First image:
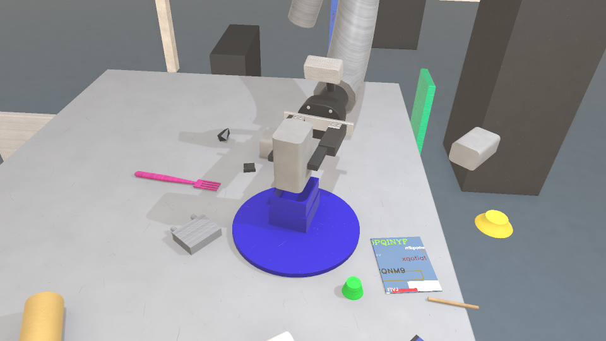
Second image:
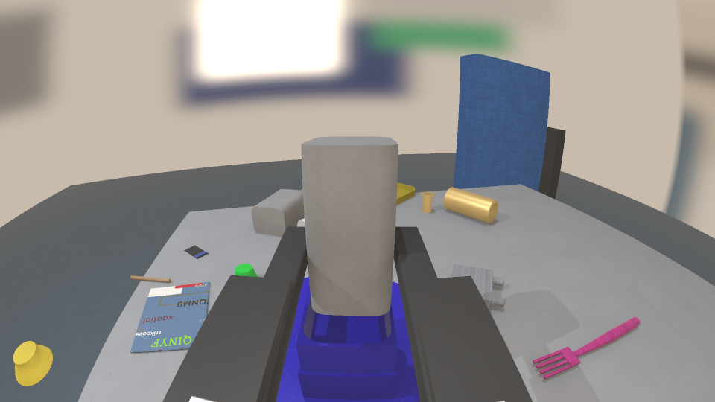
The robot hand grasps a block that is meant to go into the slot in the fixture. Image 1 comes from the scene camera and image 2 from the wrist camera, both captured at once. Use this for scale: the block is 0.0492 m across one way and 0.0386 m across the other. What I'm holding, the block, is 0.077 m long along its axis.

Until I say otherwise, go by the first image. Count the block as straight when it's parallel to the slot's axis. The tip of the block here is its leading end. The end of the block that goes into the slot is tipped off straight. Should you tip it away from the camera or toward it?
toward

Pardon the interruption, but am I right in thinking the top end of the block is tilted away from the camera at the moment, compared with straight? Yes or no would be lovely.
No

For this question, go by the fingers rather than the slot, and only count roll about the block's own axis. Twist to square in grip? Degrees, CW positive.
-2°

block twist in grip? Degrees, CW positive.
+2°

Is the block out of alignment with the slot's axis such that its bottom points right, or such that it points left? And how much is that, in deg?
Right, 1 deg

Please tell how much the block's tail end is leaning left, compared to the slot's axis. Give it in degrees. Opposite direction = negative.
1

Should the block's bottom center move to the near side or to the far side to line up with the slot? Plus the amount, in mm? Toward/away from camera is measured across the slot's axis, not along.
Far side, 0.7 mm

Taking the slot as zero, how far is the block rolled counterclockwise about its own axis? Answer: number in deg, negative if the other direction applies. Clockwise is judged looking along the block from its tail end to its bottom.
-2

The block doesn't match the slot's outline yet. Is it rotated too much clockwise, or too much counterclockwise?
It's rotated too much clockwise.

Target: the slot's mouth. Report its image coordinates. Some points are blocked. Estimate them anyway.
(295, 186)

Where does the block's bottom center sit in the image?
(293, 179)

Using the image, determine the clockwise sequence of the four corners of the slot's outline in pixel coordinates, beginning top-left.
(286, 172), (317, 178), (305, 203), (272, 195)

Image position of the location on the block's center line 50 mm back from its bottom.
(293, 148)

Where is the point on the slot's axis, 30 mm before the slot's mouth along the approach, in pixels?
(295, 168)

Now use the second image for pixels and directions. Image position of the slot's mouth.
(348, 307)

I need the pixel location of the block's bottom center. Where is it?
(352, 287)

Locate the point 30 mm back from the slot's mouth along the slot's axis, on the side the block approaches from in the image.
(347, 262)

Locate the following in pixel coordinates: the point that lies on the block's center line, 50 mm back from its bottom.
(351, 197)

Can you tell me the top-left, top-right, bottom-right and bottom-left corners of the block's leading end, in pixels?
(323, 264), (385, 265), (391, 316), (309, 313)

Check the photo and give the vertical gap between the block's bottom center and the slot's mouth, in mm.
13.4 mm

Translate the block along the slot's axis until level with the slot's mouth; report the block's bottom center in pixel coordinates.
(352, 305)

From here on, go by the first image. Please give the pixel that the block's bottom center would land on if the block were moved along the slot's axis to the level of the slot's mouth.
(293, 187)

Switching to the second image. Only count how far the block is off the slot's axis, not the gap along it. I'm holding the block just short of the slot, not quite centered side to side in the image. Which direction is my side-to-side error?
Rightward.

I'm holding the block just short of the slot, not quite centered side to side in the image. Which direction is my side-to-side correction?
Leftward.
